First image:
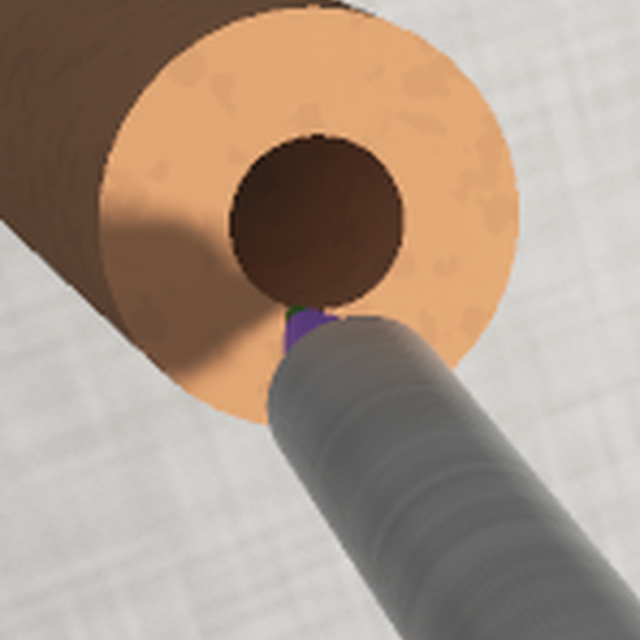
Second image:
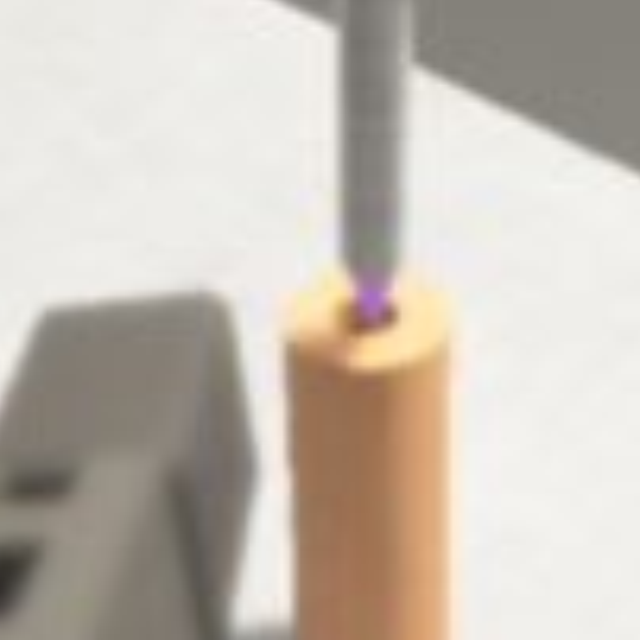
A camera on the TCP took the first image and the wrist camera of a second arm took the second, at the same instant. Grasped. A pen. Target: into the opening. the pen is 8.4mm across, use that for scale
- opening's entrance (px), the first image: [318, 223]
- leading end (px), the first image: [294, 313]
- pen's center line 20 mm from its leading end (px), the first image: [410, 471]
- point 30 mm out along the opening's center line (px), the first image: [549, 372]
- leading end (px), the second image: [372, 329]
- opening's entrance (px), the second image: [366, 314]
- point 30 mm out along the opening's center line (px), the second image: [363, 109]
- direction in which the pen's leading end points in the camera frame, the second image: [-0.10, 0.70, 0.71]
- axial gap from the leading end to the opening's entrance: 1.1 mm
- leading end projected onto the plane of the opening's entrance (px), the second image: [372, 336]
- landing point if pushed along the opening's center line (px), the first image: [287, 308]

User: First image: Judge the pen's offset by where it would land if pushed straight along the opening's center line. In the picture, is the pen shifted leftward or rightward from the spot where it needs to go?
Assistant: It's shifted leftward.

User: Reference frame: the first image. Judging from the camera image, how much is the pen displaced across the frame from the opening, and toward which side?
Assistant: 2.0 mm toward the left

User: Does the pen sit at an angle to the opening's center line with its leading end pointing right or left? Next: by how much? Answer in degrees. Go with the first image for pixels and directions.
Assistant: 4° right

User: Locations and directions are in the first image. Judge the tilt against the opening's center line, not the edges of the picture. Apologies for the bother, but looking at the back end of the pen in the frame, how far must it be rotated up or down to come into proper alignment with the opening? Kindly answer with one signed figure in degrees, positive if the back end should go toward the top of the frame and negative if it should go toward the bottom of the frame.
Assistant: +7°

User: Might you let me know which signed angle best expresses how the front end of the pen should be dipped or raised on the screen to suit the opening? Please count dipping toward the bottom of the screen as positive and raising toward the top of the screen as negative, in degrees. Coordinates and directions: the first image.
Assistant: +7°

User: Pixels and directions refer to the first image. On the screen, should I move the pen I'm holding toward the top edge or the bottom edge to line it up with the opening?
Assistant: top

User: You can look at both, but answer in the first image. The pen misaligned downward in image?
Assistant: Yes
